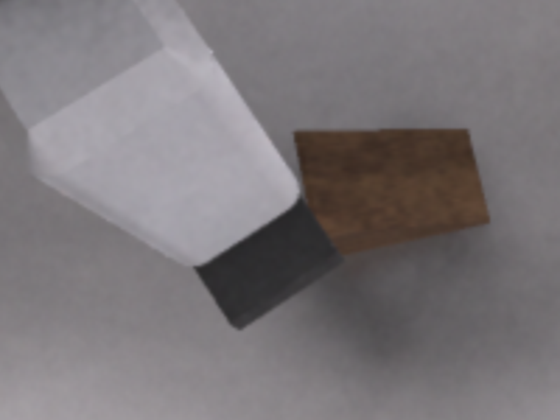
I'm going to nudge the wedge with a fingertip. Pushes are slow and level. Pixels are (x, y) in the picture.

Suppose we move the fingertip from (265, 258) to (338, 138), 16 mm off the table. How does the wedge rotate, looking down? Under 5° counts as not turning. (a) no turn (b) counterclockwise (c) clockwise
c
